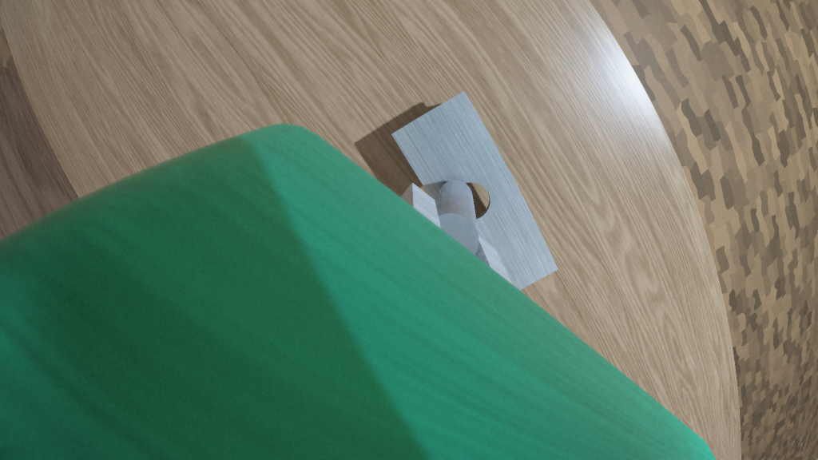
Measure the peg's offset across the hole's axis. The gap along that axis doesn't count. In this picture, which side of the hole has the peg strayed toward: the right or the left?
It has strayed toward the left.

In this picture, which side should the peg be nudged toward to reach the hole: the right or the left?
It should be nudged toward the right.

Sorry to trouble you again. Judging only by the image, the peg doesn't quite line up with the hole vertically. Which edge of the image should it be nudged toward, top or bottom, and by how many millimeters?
Bottom, 5.0 mm

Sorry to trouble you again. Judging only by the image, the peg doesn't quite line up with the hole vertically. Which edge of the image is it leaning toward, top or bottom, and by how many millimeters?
Top, 5.0 mm

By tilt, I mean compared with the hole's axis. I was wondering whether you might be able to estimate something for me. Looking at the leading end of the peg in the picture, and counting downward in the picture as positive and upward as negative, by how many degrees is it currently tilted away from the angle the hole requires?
+3°

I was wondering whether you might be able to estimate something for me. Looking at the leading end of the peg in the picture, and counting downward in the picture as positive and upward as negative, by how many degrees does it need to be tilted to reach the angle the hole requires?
-3°

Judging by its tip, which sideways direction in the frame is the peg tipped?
Right

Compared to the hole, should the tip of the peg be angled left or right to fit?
Left.

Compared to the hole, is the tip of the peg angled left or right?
Right.
